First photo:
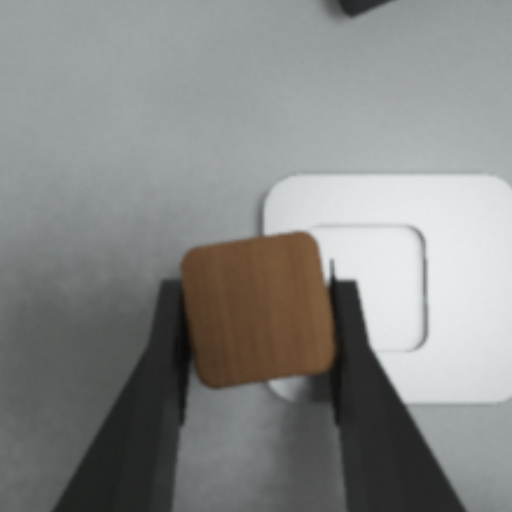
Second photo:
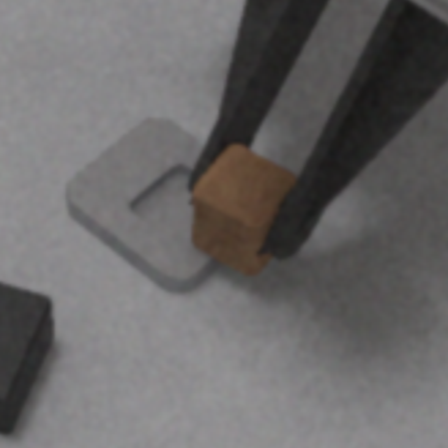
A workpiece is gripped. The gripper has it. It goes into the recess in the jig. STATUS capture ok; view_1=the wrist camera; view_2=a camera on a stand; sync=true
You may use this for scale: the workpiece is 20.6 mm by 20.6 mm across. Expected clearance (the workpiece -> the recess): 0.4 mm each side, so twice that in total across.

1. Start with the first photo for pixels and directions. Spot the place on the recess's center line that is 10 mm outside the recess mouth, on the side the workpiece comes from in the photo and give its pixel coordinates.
(372, 286)
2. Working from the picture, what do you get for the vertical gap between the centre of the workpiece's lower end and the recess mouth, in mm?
0.1 mm
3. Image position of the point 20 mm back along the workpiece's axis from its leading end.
(258, 308)
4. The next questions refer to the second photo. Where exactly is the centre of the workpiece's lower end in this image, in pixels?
(241, 236)
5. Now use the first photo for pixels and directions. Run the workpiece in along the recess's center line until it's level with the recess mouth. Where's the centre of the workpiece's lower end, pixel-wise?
(258, 307)
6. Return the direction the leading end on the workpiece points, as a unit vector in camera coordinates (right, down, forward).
[0.00, 0.13, 0.99]
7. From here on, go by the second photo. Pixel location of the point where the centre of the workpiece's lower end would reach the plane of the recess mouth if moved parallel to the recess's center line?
(241, 236)
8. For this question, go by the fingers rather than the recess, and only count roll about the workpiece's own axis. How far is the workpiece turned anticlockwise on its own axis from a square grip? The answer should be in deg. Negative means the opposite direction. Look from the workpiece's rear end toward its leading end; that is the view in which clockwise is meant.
9
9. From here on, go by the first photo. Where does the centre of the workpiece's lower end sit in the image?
(258, 307)
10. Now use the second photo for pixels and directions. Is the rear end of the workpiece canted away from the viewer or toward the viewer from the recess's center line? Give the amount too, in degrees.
0°
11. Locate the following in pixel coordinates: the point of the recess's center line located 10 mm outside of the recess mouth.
(182, 182)
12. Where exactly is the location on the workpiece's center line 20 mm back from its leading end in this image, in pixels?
(245, 189)
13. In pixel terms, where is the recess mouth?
(181, 205)
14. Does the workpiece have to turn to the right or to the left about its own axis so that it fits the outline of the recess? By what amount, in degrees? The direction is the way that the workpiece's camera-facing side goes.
Left, 9°
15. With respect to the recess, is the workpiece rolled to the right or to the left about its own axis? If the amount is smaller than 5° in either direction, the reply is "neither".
Right
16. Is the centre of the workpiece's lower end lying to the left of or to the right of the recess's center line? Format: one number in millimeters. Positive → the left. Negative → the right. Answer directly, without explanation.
-16.0
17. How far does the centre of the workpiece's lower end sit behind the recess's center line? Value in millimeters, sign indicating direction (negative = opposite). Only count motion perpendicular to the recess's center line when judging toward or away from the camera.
-9.0
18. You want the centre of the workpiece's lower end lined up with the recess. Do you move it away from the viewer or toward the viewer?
Away
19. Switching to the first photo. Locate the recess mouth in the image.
(364, 287)
